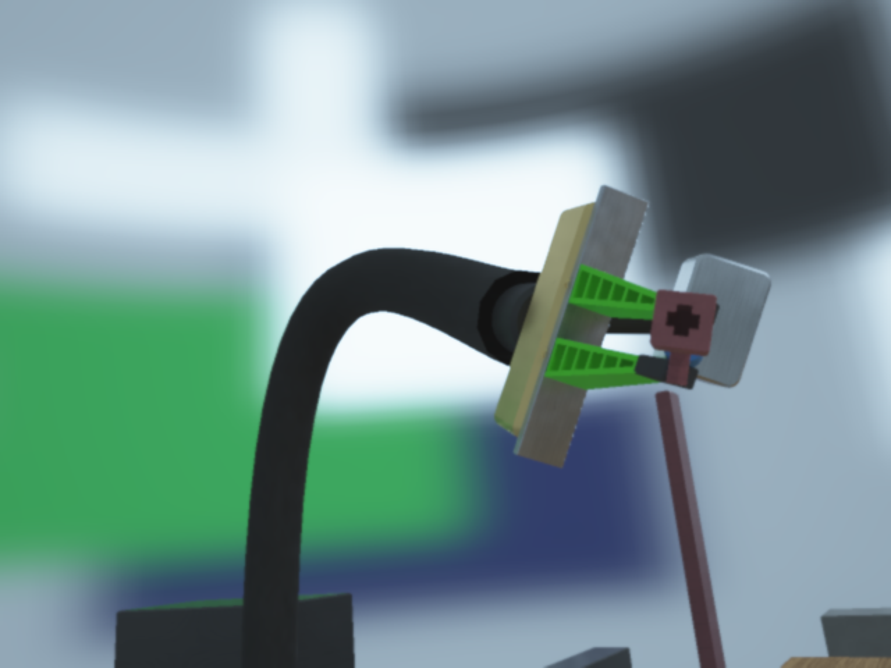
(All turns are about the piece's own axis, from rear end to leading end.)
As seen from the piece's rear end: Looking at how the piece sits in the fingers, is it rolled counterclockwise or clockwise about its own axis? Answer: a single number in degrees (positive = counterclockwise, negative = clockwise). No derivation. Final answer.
-10
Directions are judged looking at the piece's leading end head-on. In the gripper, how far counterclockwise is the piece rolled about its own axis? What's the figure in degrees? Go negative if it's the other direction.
10
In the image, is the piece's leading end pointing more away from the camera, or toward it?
Toward
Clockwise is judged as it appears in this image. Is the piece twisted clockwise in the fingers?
No
